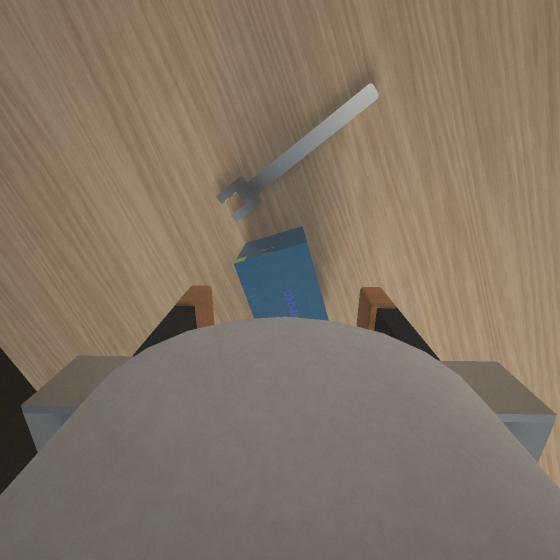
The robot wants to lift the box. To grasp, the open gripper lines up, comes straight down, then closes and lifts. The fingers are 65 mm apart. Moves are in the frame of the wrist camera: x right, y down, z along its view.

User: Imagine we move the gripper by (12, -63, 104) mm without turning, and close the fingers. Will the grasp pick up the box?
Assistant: No
